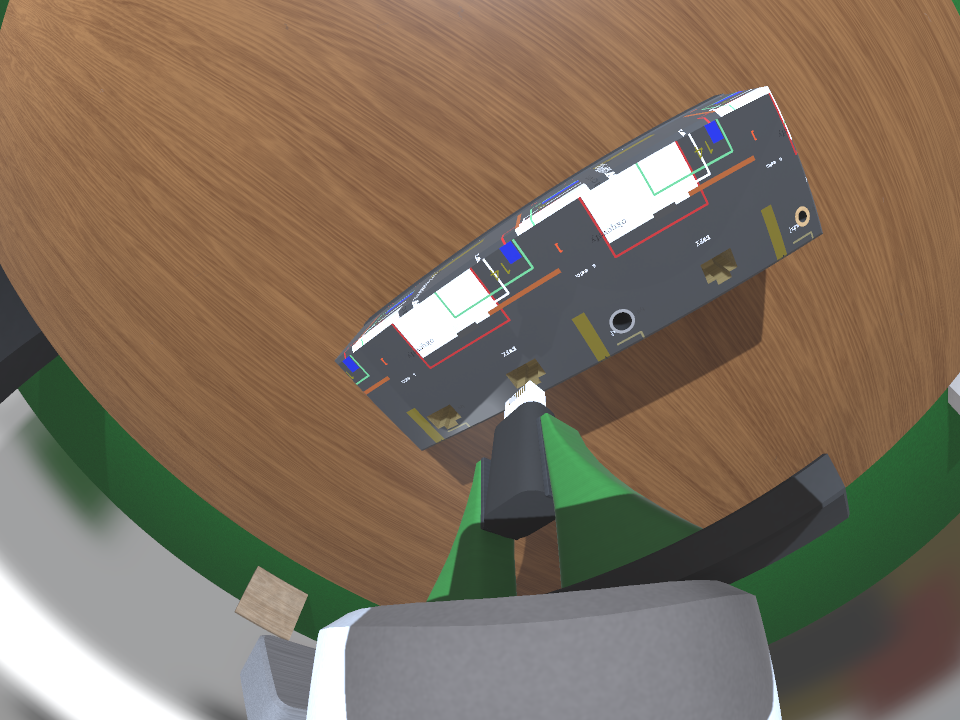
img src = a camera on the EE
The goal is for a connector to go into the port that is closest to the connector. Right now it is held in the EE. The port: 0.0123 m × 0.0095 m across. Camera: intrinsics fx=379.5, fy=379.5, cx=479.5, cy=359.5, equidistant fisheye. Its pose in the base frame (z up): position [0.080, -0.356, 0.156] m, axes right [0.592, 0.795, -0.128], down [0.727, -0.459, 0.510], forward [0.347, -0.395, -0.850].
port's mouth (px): (525, 373)
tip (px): (525, 397)
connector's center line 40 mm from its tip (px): (523, 489)
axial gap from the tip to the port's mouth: 1.3 cm
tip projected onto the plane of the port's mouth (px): (526, 374)
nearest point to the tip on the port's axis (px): (524, 396)
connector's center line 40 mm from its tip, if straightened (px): (519, 494)

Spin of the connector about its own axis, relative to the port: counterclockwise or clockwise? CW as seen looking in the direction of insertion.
counterclockwise

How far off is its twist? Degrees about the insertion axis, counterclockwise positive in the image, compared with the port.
+14

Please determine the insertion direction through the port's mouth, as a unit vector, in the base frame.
[0.00, 0.00, -1.00]

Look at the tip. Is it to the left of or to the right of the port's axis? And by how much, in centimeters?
0.0 cm

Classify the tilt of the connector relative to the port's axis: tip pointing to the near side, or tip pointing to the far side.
far side

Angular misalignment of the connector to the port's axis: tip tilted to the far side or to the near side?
far side

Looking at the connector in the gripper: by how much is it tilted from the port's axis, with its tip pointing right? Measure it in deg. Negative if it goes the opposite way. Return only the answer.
-1

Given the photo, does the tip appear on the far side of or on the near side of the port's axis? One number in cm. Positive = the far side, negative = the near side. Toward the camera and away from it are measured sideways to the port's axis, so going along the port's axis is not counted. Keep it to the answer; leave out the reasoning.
0.0

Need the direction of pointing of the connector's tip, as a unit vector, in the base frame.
[0.02, -0.05, -1.00]
